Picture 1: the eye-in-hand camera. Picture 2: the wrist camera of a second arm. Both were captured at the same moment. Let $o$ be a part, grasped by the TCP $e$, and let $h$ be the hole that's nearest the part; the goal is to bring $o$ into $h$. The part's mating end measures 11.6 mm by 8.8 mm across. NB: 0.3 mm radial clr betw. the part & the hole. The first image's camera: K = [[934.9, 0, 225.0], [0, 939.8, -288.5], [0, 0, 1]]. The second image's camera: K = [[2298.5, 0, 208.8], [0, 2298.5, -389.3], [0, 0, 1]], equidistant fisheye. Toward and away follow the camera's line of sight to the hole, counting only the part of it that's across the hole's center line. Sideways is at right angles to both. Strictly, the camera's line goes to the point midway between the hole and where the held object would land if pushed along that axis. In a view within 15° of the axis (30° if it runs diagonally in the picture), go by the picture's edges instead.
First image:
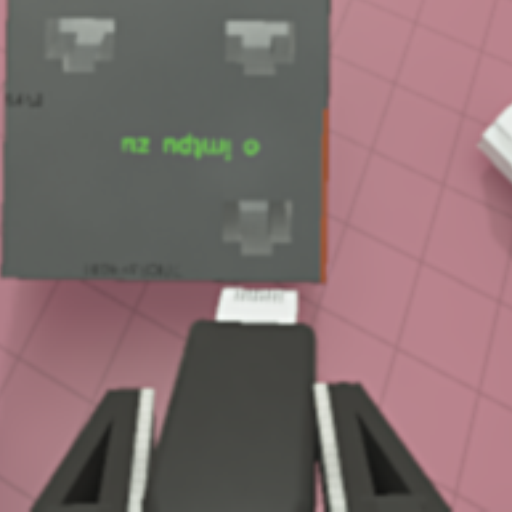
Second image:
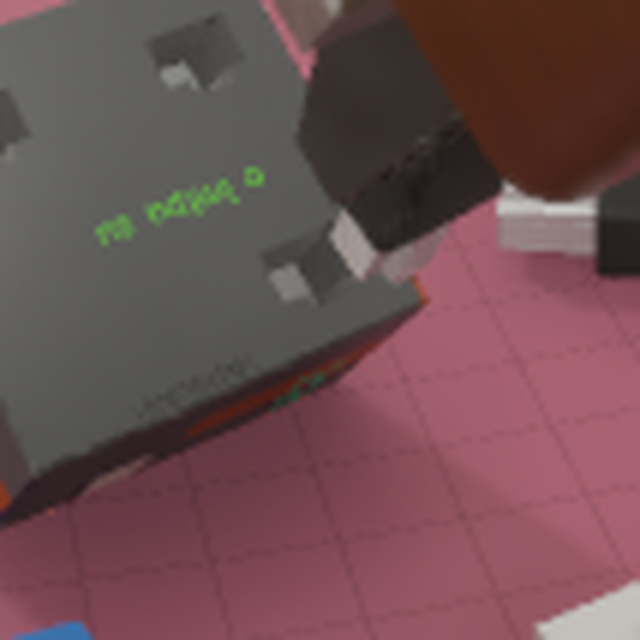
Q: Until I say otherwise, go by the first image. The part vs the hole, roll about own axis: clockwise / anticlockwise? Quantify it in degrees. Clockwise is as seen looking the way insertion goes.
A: Anticlockwise, 2.4°

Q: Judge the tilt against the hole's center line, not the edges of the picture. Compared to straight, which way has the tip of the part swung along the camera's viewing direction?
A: Away from the camera

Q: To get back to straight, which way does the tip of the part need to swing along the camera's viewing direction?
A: Toward the camera

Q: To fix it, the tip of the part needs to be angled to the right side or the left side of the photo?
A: It needs to be angled to the left side.

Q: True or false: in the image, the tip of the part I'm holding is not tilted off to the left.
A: True

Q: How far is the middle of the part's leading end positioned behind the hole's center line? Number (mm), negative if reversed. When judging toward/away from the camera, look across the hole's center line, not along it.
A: 5
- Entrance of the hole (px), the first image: (256, 221)
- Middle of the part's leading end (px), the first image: (260, 312)
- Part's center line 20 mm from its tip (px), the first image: (250, 385)
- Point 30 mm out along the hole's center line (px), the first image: (265, 329)
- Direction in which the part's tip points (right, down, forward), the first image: [0.11, 0.13, 0.99]
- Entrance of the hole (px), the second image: (310, 261)
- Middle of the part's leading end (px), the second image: (383, 239)
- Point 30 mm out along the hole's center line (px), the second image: (404, 167)
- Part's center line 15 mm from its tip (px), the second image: (414, 184)
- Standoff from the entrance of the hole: 18 mm
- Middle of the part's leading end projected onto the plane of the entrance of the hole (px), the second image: (327, 293)
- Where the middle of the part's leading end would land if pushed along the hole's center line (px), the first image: (255, 247)
